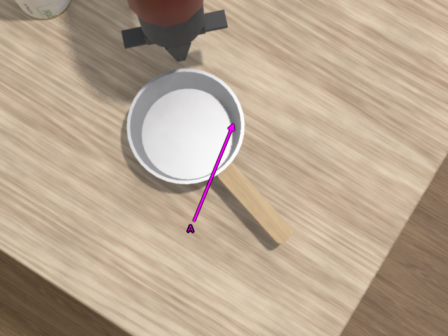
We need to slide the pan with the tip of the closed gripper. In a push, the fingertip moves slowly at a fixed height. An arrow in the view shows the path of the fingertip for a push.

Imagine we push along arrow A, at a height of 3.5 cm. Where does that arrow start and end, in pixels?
From [194, 220] to [233, 125]

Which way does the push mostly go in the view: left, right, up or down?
up

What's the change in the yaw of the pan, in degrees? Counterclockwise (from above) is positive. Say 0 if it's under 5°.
41
